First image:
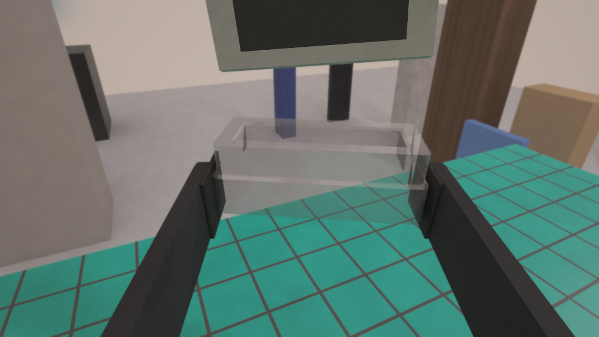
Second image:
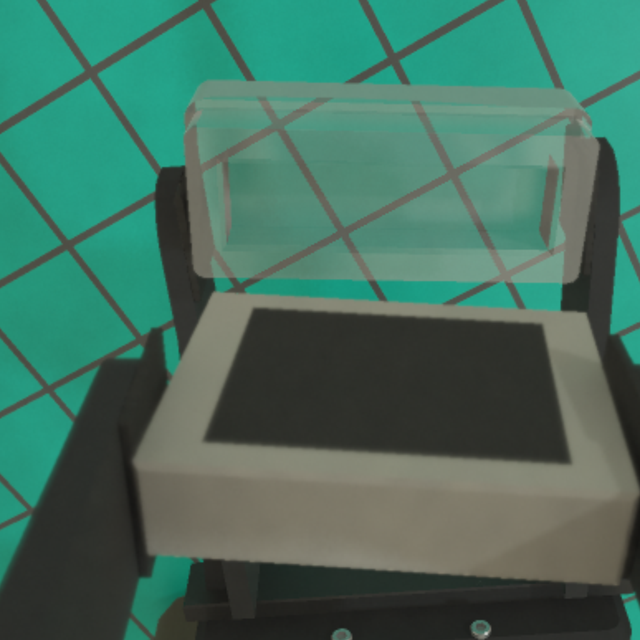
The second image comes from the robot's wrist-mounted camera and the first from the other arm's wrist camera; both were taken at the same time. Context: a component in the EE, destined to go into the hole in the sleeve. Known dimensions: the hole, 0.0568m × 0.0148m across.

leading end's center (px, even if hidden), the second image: (396, 339)
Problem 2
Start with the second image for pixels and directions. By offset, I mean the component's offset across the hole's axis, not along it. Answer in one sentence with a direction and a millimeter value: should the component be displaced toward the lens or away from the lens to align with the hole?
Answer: It should be displaced 10.8 mm toward the lens.
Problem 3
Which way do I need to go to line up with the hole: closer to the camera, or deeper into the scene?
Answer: Closer to the camera.
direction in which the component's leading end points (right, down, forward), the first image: [0.08, 0.88, 0.47]
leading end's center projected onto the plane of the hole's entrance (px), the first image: (319, 146)
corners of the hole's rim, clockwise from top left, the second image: (221, 163), (560, 171), (548, 252), (226, 246)
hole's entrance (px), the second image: (390, 209)
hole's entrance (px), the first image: (320, 133)
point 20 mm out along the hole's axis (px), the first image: (322, 75)
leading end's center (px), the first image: (322, 61)
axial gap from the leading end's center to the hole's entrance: 26.4 mm
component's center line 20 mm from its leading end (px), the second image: (390, 410)
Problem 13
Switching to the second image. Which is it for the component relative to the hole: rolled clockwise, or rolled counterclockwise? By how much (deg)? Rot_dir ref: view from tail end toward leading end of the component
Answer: 0.0°
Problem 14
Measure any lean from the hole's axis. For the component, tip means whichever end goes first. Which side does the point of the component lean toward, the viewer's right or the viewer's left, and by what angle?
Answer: The viewer's right, 5.1°
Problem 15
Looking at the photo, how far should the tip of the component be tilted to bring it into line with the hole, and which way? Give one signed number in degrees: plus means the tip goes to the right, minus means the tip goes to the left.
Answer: -5.1°
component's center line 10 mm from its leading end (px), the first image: (320, 21)
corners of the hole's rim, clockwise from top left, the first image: (245, 122), (400, 128), (408, 146), (234, 138)
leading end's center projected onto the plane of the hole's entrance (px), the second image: (388, 267)
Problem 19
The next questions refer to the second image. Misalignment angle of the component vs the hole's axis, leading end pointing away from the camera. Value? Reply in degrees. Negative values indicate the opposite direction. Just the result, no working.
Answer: 1.0
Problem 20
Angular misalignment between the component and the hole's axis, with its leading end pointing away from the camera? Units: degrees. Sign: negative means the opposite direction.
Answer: 1.0
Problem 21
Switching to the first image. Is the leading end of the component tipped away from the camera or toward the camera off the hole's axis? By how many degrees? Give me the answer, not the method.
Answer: toward, 0.4°
